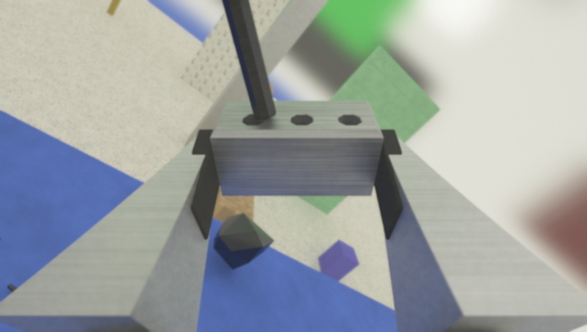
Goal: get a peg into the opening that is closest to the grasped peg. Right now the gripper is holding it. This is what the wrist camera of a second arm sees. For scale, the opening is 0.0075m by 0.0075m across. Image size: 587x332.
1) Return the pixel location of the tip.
x=266, y=116

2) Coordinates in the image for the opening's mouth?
x=253, y=119

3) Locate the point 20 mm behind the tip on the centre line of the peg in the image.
x=249, y=53

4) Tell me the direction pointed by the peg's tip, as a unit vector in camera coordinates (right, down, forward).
[0.21, 0.89, 0.41]

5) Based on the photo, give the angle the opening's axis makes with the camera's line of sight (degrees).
61 degrees

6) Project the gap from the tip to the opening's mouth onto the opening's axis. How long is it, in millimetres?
1.1 mm

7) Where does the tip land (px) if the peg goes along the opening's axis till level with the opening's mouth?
x=266, y=119

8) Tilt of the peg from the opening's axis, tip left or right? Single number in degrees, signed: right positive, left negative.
+10

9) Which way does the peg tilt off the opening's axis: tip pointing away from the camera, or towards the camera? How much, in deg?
Towards, 15 degrees

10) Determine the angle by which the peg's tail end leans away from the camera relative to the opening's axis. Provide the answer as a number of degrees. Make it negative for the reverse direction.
+15

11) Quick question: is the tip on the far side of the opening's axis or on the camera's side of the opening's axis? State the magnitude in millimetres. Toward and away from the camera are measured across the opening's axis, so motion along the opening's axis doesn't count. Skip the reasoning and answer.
Camera's side, 0.6 mm

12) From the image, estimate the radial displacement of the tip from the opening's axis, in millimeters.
4.2 mm

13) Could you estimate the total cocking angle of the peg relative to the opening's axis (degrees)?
18 degrees
